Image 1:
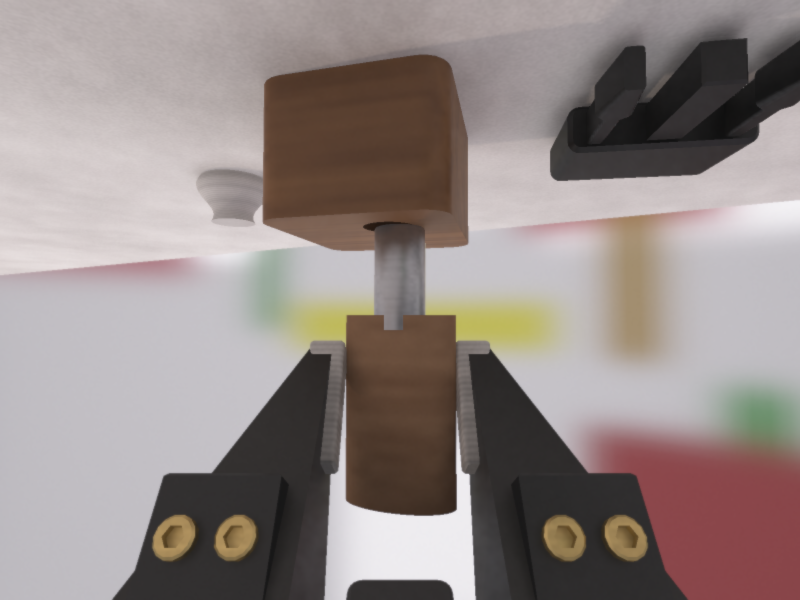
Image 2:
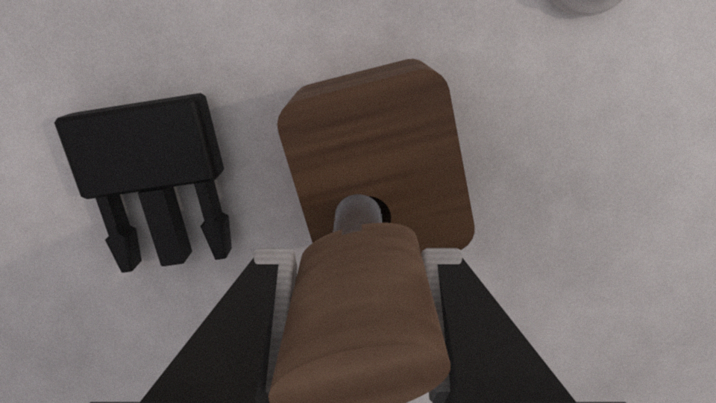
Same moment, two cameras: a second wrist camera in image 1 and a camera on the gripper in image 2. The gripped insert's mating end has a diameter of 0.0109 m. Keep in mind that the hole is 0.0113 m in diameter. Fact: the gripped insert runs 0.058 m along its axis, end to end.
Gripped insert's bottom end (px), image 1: (399, 228)
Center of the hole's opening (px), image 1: (389, 227)
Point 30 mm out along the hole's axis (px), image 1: (389, 368)
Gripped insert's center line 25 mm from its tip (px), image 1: (399, 345)
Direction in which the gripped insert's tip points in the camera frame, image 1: [0.00, -1.00, 0.04]
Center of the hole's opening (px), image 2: (367, 218)
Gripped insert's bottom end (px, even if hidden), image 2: (358, 215)
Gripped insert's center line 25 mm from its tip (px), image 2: (358, 264)
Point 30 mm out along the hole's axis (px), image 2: (370, 280)
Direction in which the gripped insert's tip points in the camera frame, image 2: [0.00, -0.34, 0.94]
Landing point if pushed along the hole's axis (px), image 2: (358, 215)
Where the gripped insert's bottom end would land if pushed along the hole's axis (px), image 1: (399, 228)

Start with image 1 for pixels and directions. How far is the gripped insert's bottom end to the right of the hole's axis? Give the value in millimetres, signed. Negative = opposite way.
2.2

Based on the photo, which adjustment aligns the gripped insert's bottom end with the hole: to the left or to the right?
Left

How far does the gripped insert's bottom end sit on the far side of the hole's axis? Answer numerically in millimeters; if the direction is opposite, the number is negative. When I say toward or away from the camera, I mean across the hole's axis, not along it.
0.9

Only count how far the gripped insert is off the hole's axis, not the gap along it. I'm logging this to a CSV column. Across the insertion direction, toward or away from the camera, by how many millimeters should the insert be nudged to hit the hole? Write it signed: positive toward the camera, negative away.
0.9
